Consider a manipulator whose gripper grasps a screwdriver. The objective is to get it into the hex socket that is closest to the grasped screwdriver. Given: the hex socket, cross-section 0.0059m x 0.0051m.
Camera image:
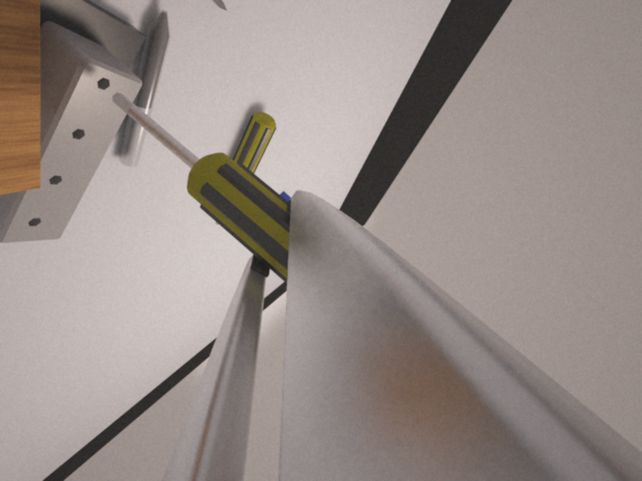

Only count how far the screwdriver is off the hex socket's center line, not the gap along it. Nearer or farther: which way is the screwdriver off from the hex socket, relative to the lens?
Nearer

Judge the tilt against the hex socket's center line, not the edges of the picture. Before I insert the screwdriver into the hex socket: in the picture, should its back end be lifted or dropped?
Dropped

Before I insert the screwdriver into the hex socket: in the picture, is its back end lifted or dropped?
Lifted

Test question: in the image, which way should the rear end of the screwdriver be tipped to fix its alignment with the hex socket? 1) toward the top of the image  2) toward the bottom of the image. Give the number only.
2

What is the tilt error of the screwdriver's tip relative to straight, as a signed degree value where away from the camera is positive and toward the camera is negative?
-2°
